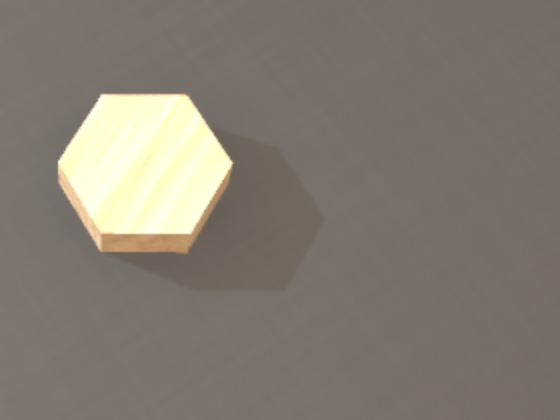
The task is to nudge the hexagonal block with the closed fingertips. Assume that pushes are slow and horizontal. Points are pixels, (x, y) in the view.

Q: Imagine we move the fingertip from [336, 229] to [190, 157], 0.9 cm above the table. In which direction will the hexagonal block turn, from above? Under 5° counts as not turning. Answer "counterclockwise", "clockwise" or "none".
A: counterclockwise
